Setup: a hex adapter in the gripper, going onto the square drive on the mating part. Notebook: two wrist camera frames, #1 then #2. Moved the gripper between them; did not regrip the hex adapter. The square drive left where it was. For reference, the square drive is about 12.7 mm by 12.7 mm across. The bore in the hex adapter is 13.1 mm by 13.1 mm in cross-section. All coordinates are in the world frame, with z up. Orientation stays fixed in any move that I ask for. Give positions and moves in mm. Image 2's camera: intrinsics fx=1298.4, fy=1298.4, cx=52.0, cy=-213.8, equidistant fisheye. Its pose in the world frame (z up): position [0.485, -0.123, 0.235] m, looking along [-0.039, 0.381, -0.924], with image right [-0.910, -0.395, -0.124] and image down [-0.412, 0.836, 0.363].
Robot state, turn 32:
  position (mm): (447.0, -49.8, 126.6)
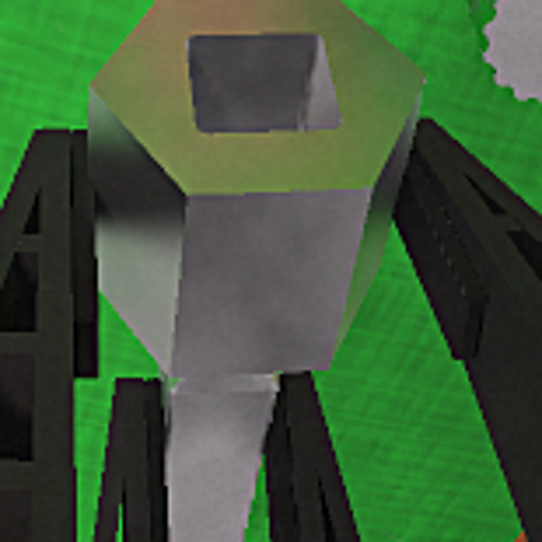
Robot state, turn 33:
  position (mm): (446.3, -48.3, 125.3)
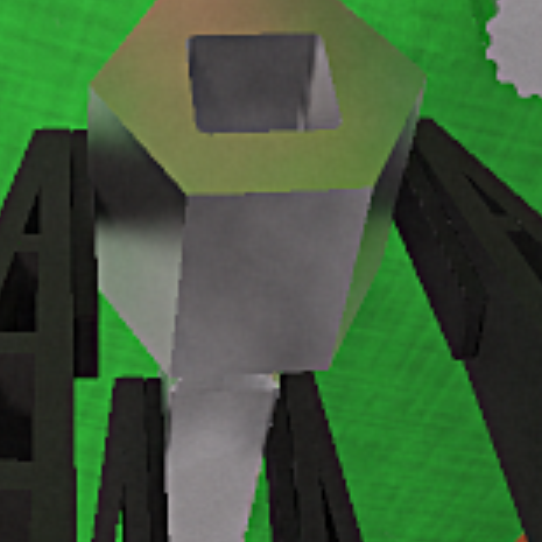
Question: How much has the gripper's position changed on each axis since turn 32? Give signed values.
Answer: (-0.7, 1.5, -1.3)
